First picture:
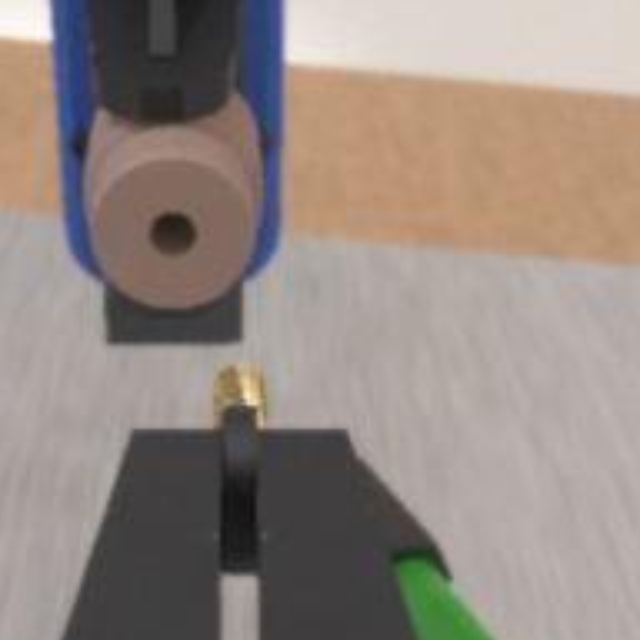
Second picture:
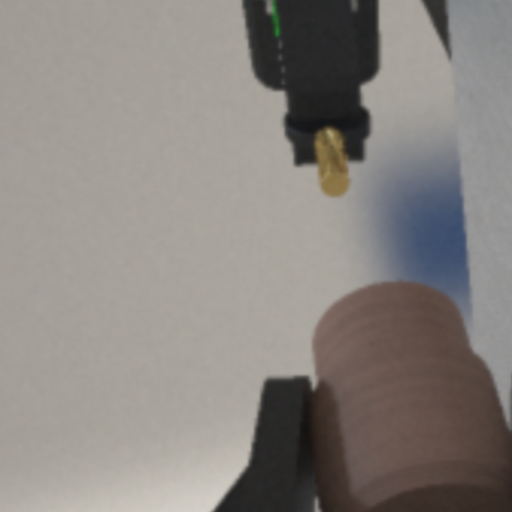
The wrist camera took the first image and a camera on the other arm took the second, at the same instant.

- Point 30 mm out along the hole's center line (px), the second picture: (360, 200)

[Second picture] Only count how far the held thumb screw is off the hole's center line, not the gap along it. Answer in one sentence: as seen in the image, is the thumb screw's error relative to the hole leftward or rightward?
Its error is leftward.

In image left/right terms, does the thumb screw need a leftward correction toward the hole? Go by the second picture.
No
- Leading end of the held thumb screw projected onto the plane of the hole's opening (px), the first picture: (230, 211)
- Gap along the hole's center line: 44.1 mm
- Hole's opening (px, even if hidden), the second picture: (389, 337)
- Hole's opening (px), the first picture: (172, 234)
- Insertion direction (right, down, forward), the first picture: [-0.03, -0.50, 0.87]
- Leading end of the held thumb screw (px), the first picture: (240, 385)
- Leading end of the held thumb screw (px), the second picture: (334, 185)

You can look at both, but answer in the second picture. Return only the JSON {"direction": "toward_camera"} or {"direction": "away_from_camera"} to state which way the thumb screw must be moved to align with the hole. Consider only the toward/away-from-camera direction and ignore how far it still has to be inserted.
{"direction": "toward_camera"}

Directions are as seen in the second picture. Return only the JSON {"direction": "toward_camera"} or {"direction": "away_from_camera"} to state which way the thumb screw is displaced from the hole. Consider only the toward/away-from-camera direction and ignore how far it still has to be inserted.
{"direction": "away_from_camera"}
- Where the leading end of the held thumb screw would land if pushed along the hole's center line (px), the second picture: (369, 377)
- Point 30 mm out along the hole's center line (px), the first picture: (170, 347)
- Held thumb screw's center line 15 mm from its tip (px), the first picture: (240, 470)
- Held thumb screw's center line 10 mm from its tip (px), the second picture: (330, 150)
